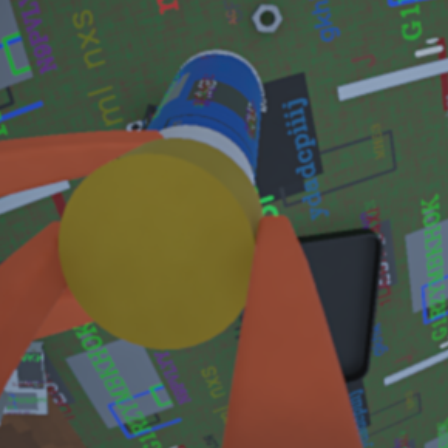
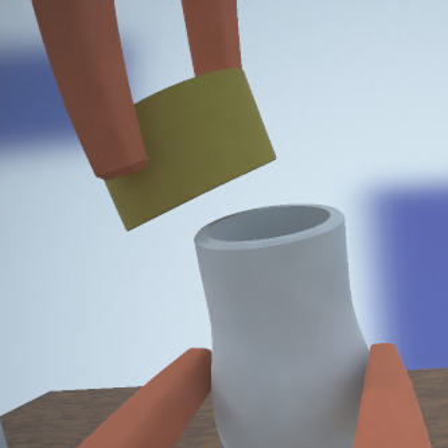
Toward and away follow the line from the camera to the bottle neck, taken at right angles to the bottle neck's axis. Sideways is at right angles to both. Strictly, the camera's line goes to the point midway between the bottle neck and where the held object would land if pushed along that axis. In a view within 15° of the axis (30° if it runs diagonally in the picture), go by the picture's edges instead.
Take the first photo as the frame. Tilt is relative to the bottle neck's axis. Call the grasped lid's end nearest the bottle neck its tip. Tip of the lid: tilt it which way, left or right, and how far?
7.2° to the left
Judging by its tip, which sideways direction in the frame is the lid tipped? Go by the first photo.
Right
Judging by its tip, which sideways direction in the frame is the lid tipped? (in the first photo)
Right
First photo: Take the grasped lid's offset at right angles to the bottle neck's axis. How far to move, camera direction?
18.6 mm away from the camera.
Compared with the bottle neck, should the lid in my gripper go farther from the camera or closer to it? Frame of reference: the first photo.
It should go farther from the camera.
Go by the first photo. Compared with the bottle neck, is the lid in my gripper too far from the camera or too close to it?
It's too close to the camera.
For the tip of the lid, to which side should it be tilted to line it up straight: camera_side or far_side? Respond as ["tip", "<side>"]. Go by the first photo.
["tip", "camera_side"]
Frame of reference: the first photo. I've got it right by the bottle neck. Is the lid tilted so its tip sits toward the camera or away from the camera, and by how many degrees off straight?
Tip away from the camera, 15.0°
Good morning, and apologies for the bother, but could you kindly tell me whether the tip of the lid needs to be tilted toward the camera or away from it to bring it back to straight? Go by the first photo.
Toward
